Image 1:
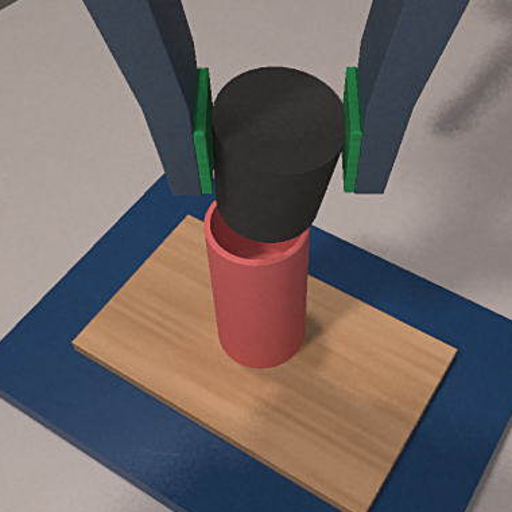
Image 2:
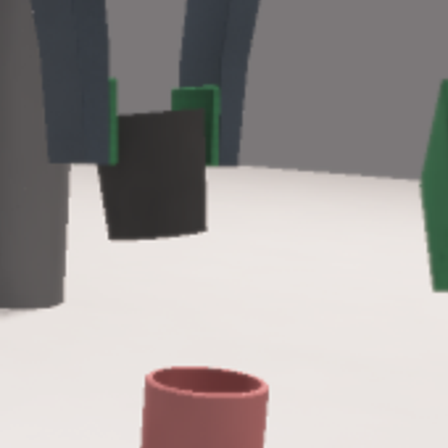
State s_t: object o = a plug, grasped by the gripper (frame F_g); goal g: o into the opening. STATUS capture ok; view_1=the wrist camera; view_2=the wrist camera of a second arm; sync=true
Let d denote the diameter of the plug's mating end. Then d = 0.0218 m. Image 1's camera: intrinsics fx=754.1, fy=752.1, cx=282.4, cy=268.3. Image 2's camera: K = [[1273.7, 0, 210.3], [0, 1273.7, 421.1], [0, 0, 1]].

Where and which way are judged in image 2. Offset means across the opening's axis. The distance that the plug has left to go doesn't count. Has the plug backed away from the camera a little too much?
Yes
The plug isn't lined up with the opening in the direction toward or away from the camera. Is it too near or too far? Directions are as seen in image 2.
Too far
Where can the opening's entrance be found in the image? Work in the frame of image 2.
[207, 380]
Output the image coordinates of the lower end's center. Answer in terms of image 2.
[158, 234]
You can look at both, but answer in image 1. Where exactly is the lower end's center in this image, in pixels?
[267, 198]
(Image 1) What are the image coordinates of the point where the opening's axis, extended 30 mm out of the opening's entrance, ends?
[252, 129]
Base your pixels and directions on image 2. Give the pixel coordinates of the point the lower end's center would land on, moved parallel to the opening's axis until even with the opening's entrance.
[149, 363]
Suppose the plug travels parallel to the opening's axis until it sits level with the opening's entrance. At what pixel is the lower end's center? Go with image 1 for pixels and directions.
[269, 277]
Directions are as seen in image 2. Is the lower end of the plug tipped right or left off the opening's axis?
right
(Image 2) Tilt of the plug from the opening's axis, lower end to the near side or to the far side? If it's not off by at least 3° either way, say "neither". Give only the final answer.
neither
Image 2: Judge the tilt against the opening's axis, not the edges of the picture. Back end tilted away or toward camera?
away
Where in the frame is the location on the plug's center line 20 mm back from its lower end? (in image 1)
[278, 134]
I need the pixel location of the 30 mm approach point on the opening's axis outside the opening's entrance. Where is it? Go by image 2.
[219, 231]
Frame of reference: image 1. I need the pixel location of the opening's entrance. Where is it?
[256, 222]
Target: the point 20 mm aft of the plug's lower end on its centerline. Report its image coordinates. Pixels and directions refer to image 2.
[148, 135]
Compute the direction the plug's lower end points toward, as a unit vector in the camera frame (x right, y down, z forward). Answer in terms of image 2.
[0.09, 0.97, 0.23]
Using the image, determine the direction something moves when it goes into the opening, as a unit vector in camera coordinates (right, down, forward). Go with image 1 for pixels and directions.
[0.00, 0.59, 0.81]
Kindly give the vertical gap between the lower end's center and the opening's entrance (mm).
27.1 mm
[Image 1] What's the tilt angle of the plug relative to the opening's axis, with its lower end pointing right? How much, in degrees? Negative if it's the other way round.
-6
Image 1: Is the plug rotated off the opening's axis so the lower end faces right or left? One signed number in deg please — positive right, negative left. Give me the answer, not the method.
-6
